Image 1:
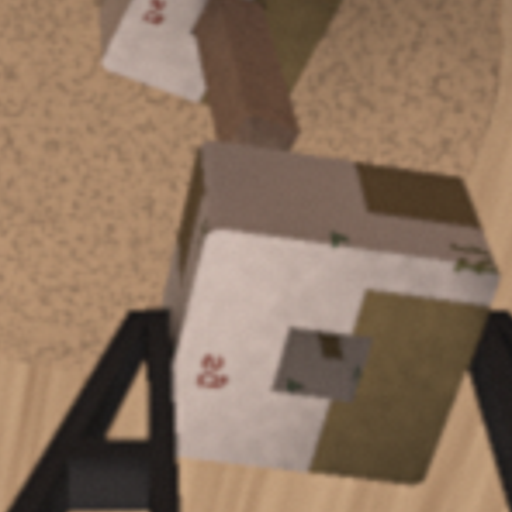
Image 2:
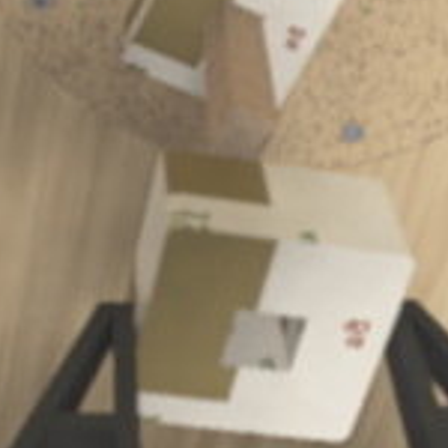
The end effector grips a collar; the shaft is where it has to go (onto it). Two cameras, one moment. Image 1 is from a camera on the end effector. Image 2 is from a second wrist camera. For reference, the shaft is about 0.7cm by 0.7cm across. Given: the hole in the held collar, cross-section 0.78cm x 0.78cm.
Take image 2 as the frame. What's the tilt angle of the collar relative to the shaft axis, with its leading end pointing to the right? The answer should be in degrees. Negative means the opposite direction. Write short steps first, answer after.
Leading end at (249, 258)
10 mm back along its center line: (259, 311)
If it were straight, that would be at (254, 312)
The difference has a component of 4.5 px to the right
At about 9.09 px/mm, that's 4.5 / 9.09 = 0.5 mm
Its tail end leans asin(0.5 / 10) = 3° that way, so its leading end points to the left
Answer: -3

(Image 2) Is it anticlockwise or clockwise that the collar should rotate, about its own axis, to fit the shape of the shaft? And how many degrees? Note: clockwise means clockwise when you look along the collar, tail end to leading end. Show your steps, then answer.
Across its leading end, its midline runs from (138, 243) to (357, 272)
Matched to the shaft, that would run from (146, 221) to (346, 293)
So it's rolled about 14° anticlockwise
Answer: 14 deg clockwise

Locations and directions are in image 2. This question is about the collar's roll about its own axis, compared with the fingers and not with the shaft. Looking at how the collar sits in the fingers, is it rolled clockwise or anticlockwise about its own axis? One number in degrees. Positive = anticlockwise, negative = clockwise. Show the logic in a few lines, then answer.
Across its leading end, its midline runs from (138, 243) to (357, 272)
Square in the fingers, that would run from (136, 259) to (360, 257)
So it's rolled about 10° clockwise
Answer: -10

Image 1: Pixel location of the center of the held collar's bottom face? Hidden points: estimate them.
(303, 266)

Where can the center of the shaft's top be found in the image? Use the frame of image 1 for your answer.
(262, 152)

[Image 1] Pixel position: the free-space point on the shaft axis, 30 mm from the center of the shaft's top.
(303, 313)

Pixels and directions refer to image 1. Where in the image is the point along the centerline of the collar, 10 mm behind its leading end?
(314, 329)

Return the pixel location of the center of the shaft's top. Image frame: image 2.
(245, 139)

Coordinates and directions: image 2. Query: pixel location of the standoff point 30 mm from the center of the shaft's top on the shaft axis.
(259, 275)

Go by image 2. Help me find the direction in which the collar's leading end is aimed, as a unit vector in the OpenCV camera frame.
[0.00, -0.50, 0.87]

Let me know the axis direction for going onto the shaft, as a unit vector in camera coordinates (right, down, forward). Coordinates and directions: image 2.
[0.05, -0.50, 0.86]

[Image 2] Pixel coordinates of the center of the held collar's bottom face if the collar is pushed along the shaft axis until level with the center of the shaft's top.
(239, 149)

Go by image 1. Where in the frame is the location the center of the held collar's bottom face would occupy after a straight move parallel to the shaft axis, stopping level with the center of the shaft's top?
(269, 140)
